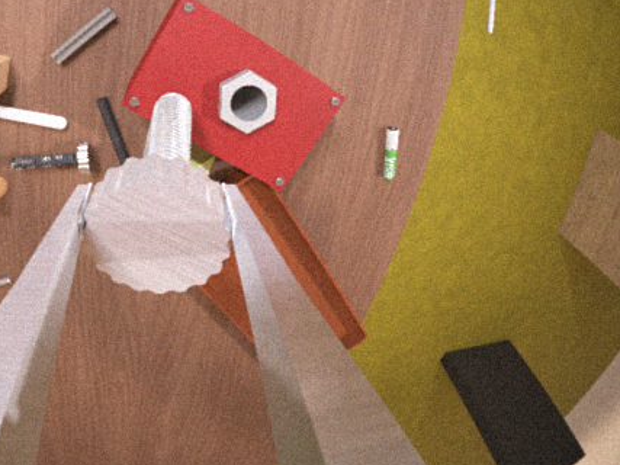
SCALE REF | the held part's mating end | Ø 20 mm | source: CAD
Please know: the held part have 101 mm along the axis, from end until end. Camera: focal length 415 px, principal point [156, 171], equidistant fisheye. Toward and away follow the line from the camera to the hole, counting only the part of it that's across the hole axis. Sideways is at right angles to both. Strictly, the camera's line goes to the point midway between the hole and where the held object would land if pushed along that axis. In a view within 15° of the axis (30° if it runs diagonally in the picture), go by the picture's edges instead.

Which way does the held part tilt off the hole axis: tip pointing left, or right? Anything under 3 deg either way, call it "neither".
right
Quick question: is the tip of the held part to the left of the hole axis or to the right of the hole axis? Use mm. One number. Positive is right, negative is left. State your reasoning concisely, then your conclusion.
Tip at [173, 109], hole at [248, 103]
Gap along the axis ≈ 12.7 mm
Pushed straight in, it lands at [172, 103]
Its miss has a component of 69.9 px left
Scale that way ≈ 1.8 px/mm
Offset = 69.9 / 1.8 = 38.8 mm
Final answer: -38.8
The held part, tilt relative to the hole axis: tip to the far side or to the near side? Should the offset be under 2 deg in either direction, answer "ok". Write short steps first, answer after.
Tip at [173, 109]
50 mm back along its center line: [166, 159]
If it were straight, that would be at [177, 144]
The difference has a component of 10.1 px to the far side
At about 2.27 px/mm, that's 10.1 / 2.27 = 4.4 mm
Its tail end leans asin(4.4 / 50) = 5° that way, so its tip points to the near side
Final answer: near side
